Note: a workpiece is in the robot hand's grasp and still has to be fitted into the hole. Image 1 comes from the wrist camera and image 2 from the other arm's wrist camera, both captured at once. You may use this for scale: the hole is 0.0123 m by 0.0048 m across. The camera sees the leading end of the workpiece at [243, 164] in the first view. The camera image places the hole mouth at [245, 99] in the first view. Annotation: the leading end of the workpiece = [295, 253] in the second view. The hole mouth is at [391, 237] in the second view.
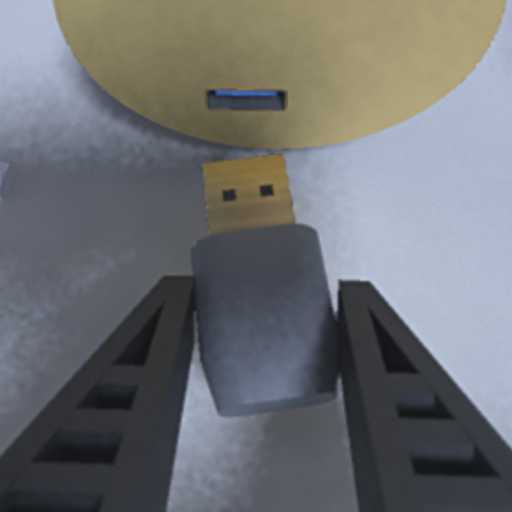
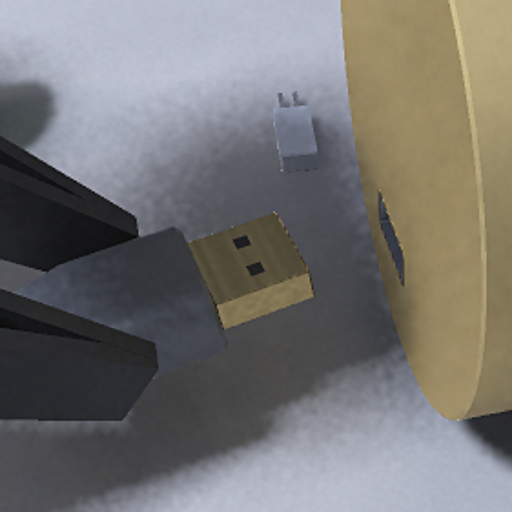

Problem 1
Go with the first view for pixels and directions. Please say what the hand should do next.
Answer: Tilt the workpiece's tail end 10° to the left and 5° toward the viewer, pivoting on its tip. Then push it straight in.

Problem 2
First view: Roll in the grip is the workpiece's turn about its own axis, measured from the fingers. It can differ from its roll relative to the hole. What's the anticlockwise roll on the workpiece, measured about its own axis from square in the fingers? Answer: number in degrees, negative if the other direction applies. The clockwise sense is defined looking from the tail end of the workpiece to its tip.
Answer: 0
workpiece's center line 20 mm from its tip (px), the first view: [262, 299]
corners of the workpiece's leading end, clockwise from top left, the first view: [201, 162], [283, 152], [282, 166], [203, 176]
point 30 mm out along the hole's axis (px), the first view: [238, 280]
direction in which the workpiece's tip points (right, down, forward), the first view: [-0.13, -0.82, 0.56]
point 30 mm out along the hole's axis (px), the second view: [149, 277]
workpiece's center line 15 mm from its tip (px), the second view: [179, 295]
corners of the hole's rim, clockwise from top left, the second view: [379, 191], [403, 255], [403, 284], [379, 221]
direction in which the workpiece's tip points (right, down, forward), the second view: [0.91, -0.37, 0.19]
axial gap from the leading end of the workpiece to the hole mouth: 12 mm
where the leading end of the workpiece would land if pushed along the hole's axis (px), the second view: [391, 237]
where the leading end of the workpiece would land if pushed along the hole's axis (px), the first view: [245, 100]
